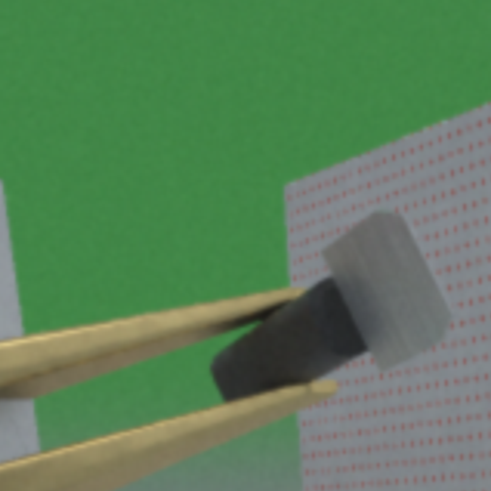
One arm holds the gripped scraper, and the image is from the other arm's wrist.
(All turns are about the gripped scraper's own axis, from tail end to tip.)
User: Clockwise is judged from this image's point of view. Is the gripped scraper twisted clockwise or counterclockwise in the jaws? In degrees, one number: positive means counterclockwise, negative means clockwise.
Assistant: 18
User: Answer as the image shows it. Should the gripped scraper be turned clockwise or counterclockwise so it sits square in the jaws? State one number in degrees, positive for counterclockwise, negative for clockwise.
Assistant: -18
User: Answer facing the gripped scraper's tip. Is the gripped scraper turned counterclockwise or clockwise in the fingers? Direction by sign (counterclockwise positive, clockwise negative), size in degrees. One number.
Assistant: 18
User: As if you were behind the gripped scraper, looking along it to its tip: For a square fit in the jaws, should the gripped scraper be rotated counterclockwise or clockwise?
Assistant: counterclockwise
